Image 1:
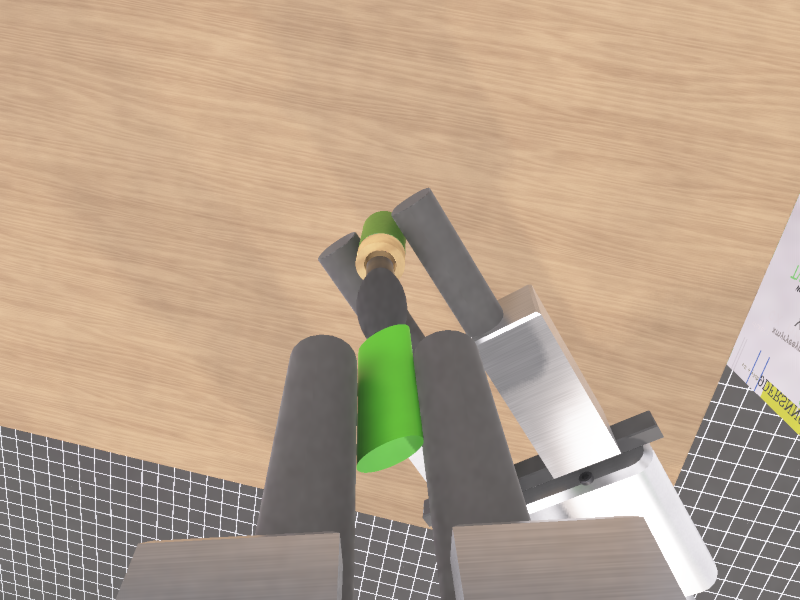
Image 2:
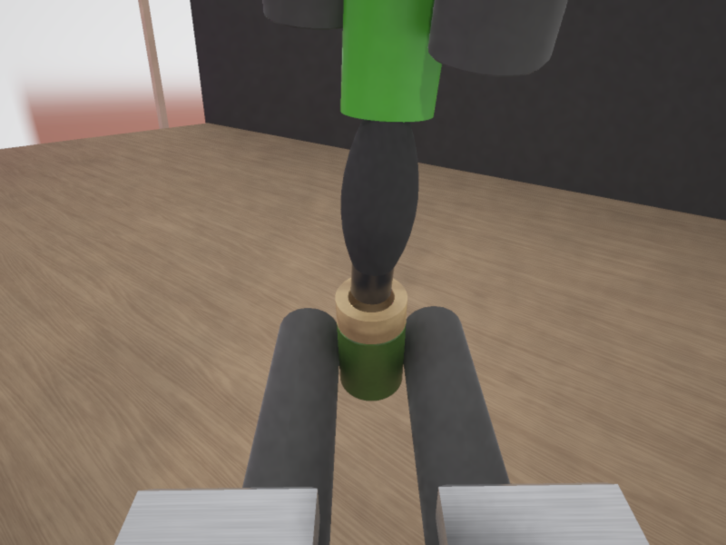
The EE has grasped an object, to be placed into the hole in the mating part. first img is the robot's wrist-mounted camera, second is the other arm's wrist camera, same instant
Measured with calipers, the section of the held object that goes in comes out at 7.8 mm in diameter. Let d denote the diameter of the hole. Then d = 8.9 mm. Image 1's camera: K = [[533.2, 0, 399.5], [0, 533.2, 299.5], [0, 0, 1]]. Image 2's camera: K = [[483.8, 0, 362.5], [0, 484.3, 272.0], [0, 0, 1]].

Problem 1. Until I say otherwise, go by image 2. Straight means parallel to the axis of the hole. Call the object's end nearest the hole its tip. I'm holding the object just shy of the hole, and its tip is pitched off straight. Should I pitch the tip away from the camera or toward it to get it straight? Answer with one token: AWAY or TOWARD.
TOWARD
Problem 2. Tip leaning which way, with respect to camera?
Away from the camera.
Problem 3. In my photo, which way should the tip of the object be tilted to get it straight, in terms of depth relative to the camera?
Toward the camera
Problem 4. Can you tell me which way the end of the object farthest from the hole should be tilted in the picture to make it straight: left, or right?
Left
